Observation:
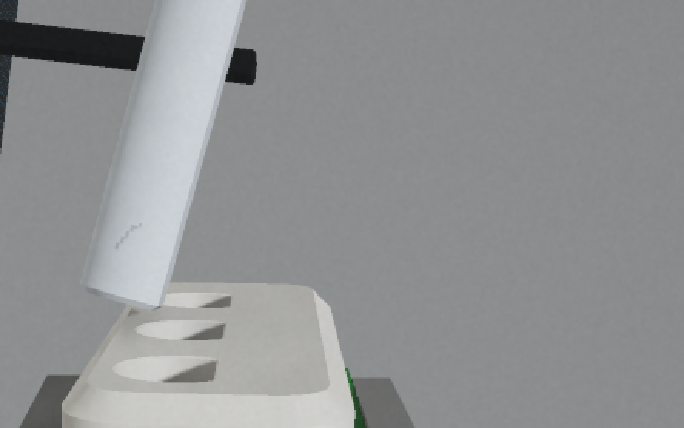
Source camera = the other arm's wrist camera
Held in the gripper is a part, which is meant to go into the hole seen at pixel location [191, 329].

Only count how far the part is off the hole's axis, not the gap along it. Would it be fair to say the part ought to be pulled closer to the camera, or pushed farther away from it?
pulled
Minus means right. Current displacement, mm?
7 mm
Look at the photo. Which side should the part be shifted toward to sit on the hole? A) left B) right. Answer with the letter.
B
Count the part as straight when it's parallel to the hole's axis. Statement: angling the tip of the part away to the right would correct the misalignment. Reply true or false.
true
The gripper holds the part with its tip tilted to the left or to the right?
The tip is tilted to the left.
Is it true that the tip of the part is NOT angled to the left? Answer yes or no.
no
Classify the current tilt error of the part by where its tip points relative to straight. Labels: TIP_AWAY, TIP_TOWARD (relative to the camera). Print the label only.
TIP_TOWARD
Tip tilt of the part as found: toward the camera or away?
As found, the tip is tilted 8° toward the camera.
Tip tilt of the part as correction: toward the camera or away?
As correction, the tip should be tilted 8° away from the camera.
